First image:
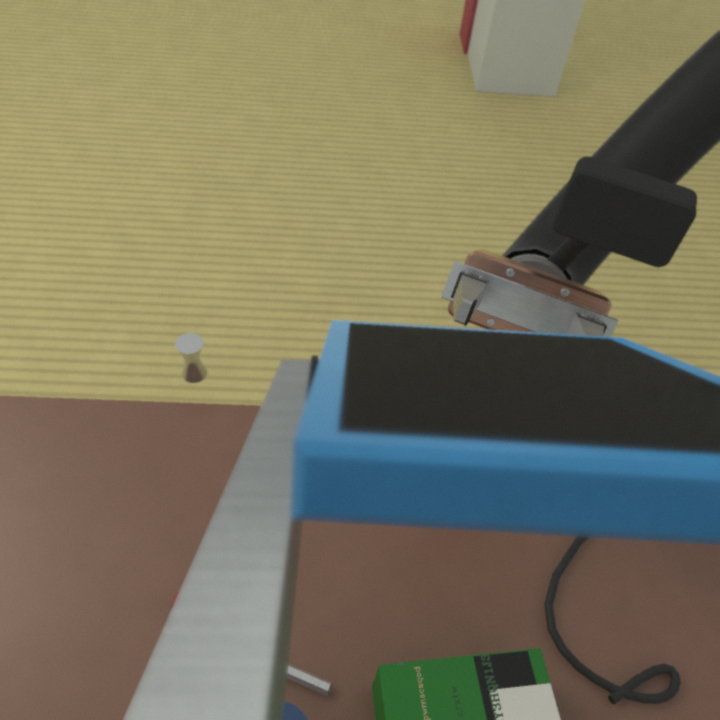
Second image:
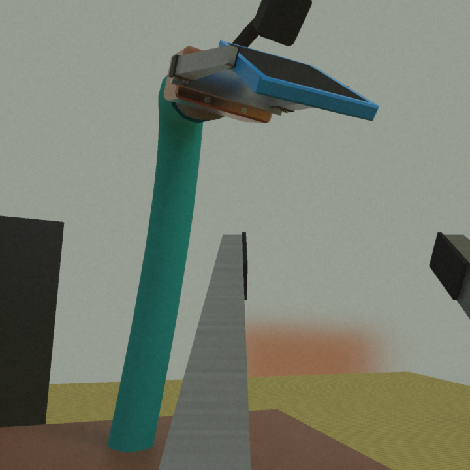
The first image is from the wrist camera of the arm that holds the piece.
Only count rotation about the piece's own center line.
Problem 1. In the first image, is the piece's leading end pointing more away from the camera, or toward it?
Away
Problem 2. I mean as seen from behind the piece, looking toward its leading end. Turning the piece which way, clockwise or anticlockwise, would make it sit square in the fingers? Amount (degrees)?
Anticlockwise, 3°
